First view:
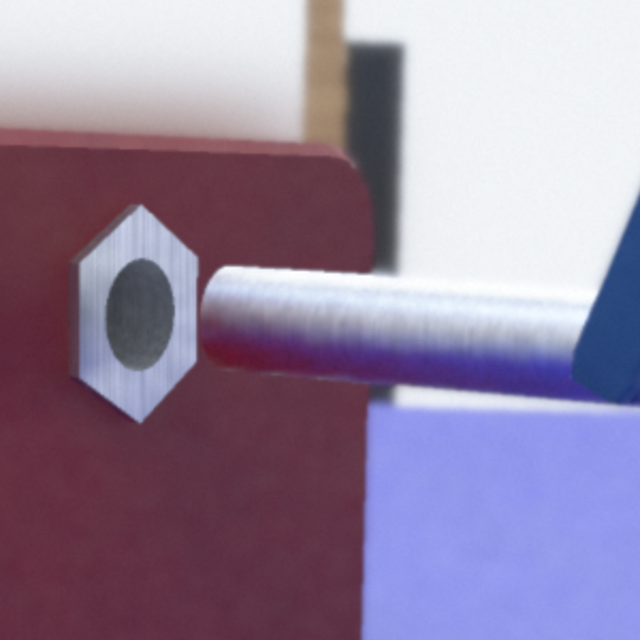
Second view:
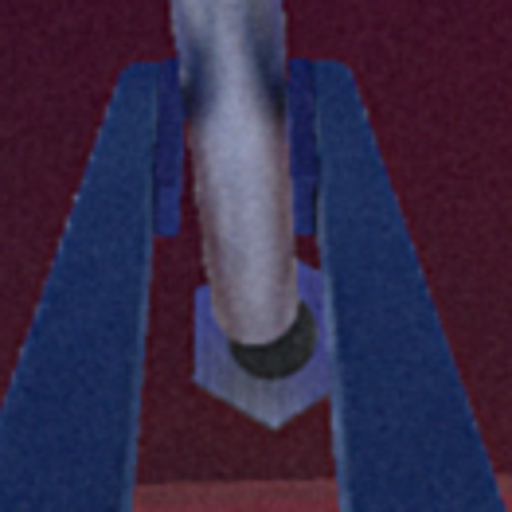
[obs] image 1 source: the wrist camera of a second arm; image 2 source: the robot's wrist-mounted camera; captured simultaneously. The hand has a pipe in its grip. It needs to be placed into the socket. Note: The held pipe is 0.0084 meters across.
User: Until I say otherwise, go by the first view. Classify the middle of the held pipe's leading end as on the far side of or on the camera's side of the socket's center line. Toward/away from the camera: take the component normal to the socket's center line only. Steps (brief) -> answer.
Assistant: The first view: tip at [228, 318], socket at [140, 315]
The second view: tip at [255, 300], socket at [272, 332]
Let g be the gap along the axis, d the offset away from the first view's camera, and s the offset downward in the first view
s ≈ -0.3 mm
In the first view it looks 7.0 mm out along the axis: 0.8 g + 0.6 d = 7.0
In the second view it looks -1.7 mm across the axis (right is positive): -1.0 d + 0.08 s = -1.7
Solving: g = 7.5 mm, d = 1.7 mm
So: Far side

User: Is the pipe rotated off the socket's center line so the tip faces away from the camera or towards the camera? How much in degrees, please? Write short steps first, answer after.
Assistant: Tip at [228, 318]
20 mm back along its center line: [451, 336]
If it were straight, that would be at [447, 337]
The difference has a component of 5.0 px away from the camera
At about 6.04 px/mm, that's 5.0 / 6.04 = 0.8 mm
Its tail end leans asin(0.8 / 20) = 2° that way, so its tip points towards the camera
So: Towards, 2°

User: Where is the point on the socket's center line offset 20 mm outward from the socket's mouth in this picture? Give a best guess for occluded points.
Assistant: [350, 333]

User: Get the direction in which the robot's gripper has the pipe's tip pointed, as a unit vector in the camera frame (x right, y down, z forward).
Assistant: [-0.91, -0.10, 0.41]

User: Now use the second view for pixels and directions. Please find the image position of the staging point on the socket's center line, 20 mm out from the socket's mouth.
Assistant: [273, 236]

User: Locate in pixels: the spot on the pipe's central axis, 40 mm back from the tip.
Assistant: [233, 74]

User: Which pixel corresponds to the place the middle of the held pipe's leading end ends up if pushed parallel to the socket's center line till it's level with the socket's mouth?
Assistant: [255, 334]

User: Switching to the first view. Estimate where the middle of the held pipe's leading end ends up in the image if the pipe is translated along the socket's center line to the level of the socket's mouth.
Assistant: [153, 312]
